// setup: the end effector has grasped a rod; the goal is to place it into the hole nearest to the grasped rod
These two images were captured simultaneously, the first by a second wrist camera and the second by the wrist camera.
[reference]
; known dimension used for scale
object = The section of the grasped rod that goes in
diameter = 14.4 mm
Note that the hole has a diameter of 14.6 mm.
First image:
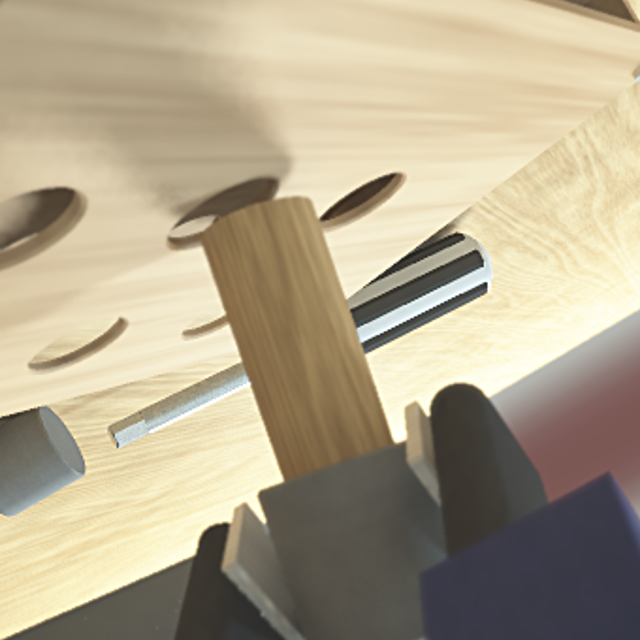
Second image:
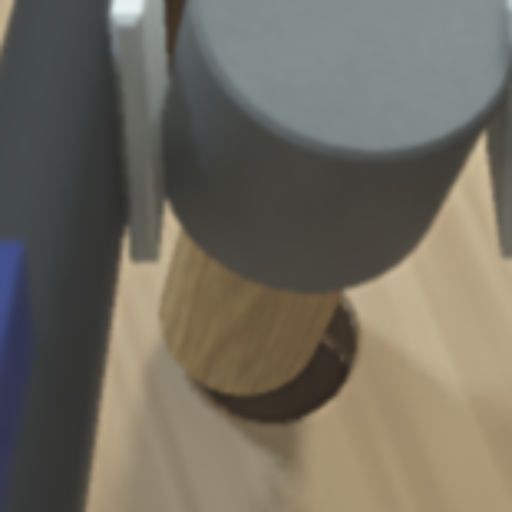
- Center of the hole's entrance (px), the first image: (222, 215)
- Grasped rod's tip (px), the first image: (256, 220)
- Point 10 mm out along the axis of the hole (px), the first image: (263, 286)
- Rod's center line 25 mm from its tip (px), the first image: (323, 415)
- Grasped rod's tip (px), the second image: (240, 315)
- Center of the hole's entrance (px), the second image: (274, 341)
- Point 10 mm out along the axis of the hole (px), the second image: (270, 296)
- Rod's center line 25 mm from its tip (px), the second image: (287, 193)
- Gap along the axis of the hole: 2 mm
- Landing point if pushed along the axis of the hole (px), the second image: (241, 325)
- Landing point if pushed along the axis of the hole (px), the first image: (246, 203)
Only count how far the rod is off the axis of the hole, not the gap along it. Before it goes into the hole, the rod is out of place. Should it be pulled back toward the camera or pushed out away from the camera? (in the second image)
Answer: Pulled back
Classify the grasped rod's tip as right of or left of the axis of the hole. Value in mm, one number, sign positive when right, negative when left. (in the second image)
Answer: -3
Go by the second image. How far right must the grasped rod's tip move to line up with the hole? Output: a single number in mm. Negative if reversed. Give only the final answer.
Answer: 3
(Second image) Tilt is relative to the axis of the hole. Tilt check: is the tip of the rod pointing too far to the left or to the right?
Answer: left
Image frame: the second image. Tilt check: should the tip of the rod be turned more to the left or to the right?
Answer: right
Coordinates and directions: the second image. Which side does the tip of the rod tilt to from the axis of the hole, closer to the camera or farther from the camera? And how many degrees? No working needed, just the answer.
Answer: 1° farther
